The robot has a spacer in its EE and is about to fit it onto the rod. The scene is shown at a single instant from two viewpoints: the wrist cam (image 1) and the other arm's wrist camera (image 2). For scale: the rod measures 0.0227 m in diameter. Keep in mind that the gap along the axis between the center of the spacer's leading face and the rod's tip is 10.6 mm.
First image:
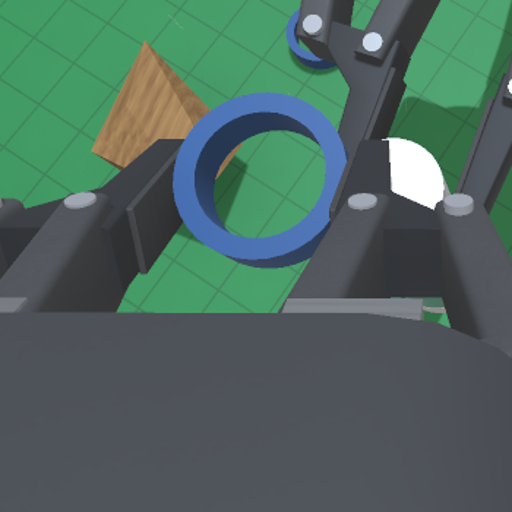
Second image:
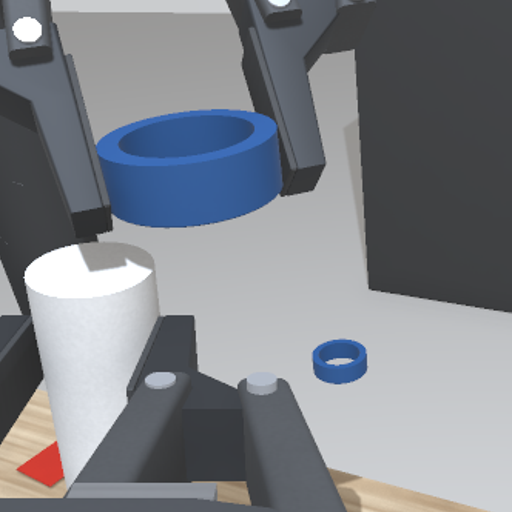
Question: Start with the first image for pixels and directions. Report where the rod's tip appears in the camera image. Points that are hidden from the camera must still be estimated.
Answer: x=389, y=189

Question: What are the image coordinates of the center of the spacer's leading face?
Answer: x=275, y=188

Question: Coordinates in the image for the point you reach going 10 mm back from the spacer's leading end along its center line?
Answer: x=261, y=174

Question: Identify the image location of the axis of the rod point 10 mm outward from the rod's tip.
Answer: x=380, y=175

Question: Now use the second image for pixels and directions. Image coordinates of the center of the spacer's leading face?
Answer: x=196, y=193

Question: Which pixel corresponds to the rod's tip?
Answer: x=90, y=268

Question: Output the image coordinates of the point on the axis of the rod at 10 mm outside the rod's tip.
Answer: x=82, y=216

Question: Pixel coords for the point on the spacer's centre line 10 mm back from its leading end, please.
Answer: x=187, y=140

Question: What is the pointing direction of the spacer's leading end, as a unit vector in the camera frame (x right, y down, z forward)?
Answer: [0.08, 0.86, 0.50]

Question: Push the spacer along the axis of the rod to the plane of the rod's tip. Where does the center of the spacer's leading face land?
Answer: x=200, y=246

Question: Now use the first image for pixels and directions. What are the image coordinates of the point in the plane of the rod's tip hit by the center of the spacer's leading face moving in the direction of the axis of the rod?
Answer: x=291, y=202

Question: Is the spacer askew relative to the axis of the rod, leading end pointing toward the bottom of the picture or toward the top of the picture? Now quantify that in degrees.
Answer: up, 2 deg

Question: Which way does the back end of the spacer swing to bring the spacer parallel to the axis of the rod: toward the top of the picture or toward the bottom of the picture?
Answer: up

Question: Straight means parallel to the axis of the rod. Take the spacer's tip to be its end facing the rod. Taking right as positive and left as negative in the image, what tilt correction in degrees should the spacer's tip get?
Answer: 4°

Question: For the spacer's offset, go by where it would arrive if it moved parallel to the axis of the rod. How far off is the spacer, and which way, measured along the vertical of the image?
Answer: 3 mm toward the bottom

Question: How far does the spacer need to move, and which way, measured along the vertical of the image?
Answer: 3 mm toward the top
